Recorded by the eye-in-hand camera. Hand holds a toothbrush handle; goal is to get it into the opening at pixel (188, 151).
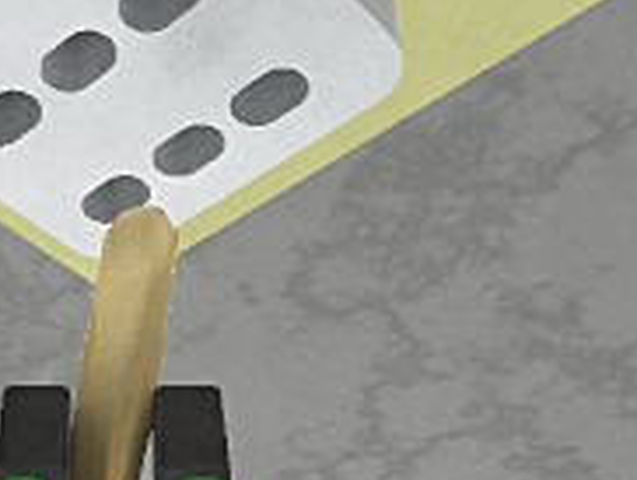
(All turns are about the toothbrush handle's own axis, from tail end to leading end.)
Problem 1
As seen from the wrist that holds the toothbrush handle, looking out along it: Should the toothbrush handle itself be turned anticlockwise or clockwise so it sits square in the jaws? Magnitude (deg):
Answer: Clockwise, 31°
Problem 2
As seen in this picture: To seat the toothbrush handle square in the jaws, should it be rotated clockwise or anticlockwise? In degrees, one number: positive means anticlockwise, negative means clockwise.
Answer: -31
